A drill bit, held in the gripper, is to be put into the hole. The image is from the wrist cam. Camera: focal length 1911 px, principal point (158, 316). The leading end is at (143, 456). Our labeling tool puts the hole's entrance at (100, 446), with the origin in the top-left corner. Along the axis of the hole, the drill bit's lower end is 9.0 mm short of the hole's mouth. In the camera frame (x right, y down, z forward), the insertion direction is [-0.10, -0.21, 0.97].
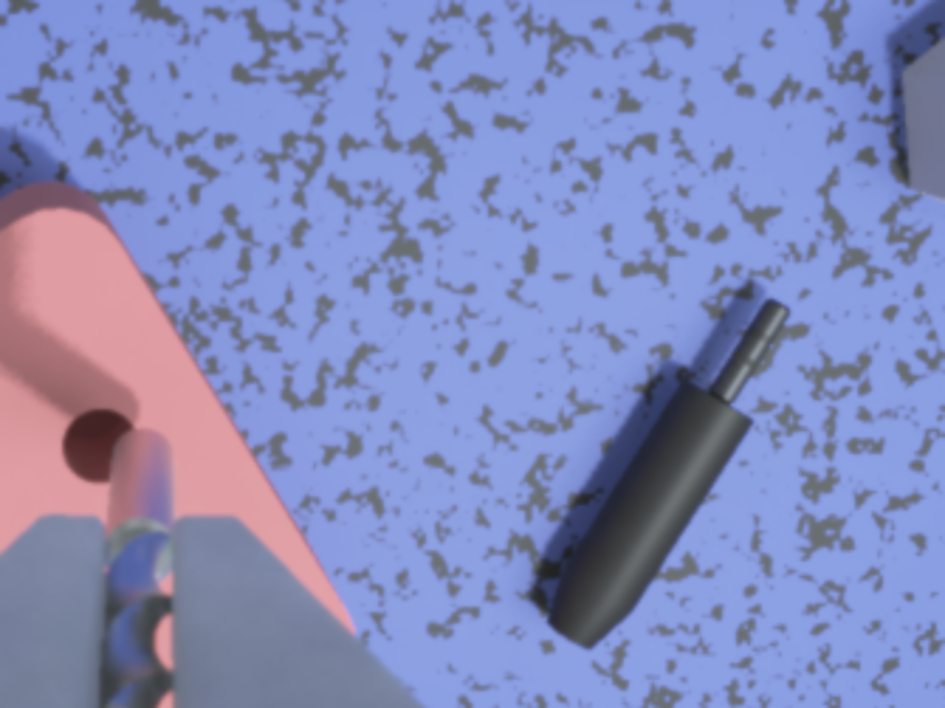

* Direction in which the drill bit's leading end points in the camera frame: [0.00, -0.19, 0.98]
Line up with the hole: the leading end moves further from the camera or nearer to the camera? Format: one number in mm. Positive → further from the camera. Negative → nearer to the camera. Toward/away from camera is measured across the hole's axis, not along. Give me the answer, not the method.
0.3
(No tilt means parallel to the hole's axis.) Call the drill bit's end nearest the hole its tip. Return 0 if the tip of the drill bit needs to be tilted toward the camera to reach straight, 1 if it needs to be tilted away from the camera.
0
